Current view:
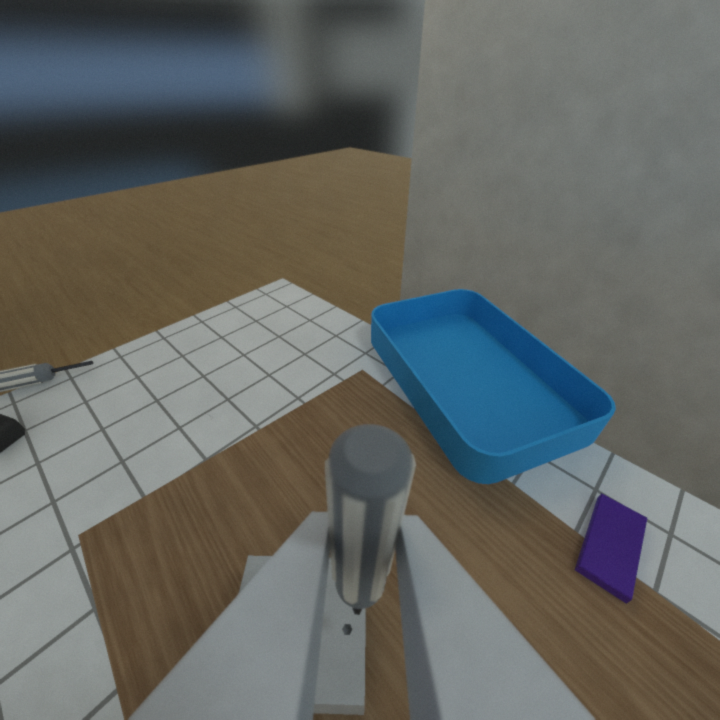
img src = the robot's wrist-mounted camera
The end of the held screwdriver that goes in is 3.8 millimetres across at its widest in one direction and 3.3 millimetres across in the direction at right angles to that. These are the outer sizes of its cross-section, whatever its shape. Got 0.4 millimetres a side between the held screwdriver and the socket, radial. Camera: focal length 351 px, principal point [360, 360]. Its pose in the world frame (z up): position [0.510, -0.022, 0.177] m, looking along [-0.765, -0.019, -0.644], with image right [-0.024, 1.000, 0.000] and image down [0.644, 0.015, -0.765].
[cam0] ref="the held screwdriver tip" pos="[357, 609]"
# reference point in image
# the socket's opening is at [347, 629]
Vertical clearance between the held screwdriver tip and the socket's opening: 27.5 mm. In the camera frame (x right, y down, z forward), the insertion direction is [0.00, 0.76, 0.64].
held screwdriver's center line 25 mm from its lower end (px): [359, 589]
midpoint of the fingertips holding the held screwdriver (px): [363, 531]
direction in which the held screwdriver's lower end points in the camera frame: [-0.03, 0.75, 0.66]
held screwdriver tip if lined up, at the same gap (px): [345, 610]
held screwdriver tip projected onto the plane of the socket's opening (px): [357, 628]

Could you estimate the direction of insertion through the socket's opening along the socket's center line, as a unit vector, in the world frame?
[0.00, 0.00, -1.00]

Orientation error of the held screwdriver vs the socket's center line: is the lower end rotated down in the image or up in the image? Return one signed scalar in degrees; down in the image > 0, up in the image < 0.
-1

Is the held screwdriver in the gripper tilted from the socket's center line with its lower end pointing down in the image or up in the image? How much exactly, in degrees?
1 deg up

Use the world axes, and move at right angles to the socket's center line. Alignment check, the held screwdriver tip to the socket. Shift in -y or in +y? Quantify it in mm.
4.5 mm -y

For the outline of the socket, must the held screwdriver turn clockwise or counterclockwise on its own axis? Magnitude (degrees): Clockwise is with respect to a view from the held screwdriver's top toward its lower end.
Can't tell exactly from this view: somewhere between 18 deg clockwise and 10 deg counterclockwise. A closer look or another angle would help.

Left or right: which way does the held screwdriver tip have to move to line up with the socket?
left

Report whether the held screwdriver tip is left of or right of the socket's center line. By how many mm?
4.6 mm right

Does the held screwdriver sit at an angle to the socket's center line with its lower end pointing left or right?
left

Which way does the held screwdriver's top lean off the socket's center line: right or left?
right
